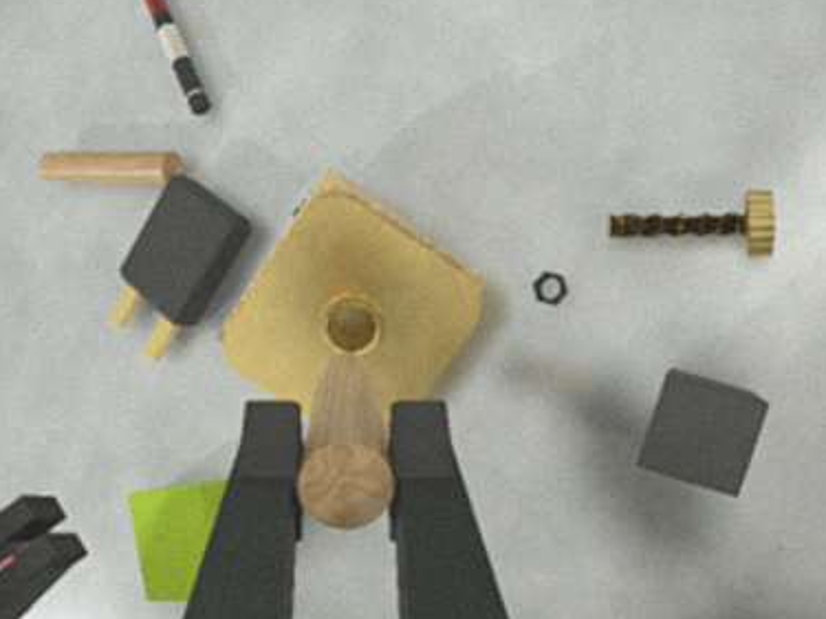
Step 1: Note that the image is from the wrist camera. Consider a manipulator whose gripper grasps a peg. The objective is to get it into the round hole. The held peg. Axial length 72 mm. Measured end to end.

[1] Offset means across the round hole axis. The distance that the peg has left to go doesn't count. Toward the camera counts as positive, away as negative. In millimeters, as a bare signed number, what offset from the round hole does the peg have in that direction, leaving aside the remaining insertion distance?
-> 1.9
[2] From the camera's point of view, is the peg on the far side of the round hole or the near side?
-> The near side
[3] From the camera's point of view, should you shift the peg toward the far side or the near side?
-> The far side
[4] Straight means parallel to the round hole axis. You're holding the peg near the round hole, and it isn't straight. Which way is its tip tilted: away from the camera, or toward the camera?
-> away
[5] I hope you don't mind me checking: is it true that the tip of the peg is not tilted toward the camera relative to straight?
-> Yes
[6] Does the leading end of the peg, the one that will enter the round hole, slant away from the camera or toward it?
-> away
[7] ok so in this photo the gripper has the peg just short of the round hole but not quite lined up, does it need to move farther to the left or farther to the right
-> farther to the right
